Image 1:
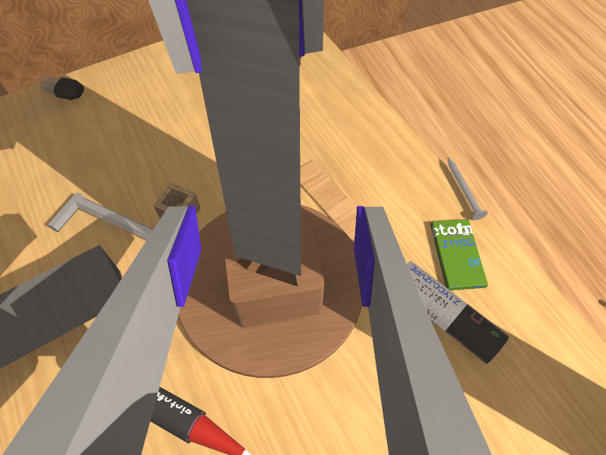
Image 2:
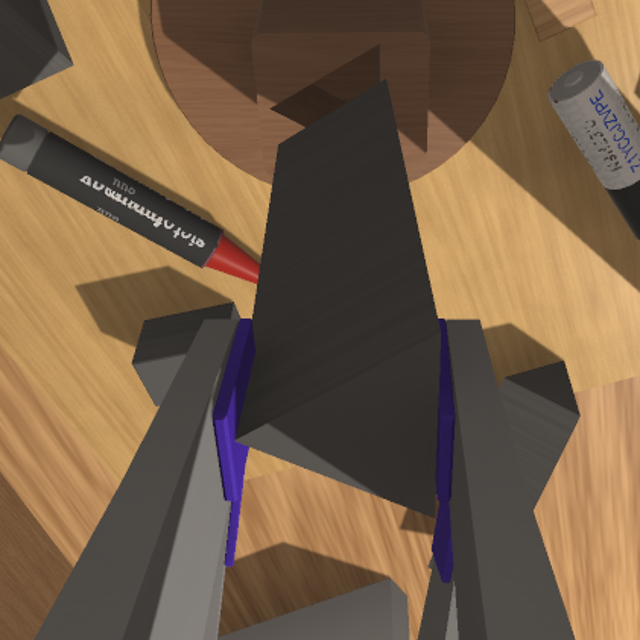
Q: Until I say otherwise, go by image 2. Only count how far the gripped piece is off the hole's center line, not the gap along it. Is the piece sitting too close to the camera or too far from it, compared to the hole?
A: Too far
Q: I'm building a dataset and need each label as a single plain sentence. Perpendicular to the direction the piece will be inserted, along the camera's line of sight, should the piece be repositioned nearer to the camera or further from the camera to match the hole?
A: It should be repositioned nearer to the camera.
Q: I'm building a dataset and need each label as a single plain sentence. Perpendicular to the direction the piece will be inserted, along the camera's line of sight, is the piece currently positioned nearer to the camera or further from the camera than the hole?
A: It is positioned further from the camera.
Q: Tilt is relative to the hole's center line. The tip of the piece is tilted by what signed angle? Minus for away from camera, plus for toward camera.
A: -8°
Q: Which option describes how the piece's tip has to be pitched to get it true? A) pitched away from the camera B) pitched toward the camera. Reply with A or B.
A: B
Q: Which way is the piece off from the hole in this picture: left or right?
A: right
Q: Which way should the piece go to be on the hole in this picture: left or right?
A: left
